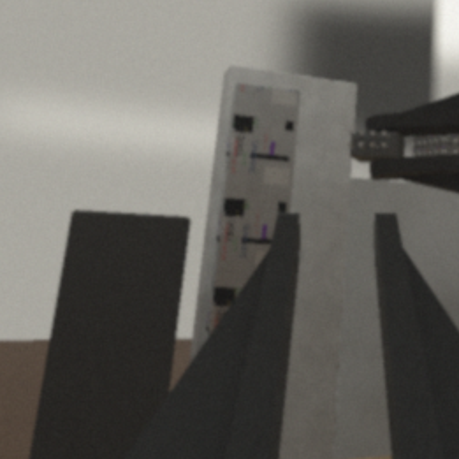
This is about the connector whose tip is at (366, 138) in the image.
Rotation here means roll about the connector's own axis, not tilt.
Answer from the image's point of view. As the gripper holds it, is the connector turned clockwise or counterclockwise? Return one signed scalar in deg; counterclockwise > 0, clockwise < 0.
-9

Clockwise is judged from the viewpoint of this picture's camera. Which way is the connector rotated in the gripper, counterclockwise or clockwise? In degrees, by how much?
9 deg clockwise

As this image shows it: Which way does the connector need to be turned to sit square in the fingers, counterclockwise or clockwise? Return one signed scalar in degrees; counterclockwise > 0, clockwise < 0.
9

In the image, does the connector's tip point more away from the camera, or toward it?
Toward
